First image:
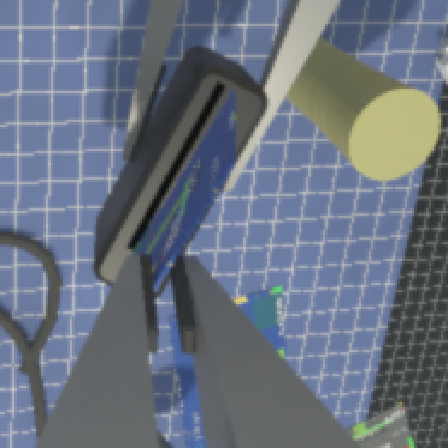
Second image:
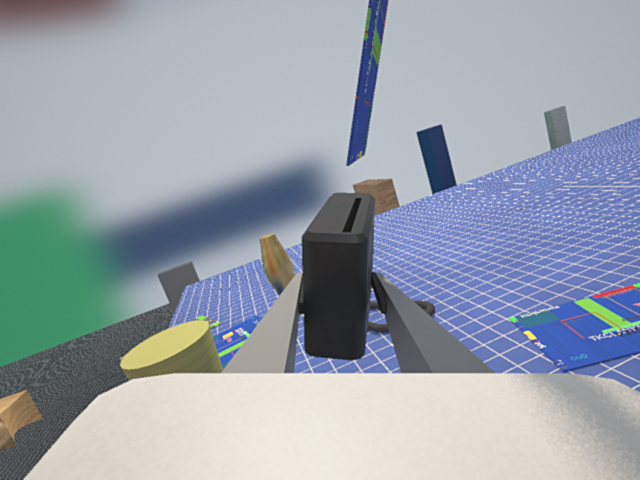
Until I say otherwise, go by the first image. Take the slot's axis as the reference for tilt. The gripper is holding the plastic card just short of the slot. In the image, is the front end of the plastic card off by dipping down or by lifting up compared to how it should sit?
down
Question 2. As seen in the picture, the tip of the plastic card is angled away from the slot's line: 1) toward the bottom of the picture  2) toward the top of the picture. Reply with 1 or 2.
1
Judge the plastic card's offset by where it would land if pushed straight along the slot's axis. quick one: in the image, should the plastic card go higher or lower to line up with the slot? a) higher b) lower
b
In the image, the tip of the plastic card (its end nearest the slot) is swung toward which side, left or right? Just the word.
right
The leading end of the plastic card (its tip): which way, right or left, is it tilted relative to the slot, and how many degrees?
Right, 7.1°
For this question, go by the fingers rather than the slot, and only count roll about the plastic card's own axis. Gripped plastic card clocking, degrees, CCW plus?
-29.5°
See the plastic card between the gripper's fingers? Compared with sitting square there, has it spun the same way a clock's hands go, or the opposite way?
It has spun the same way as a clock's hands, by 29.5°.
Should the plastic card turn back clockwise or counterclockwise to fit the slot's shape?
counterclockwise
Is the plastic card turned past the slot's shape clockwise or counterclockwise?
clockwise
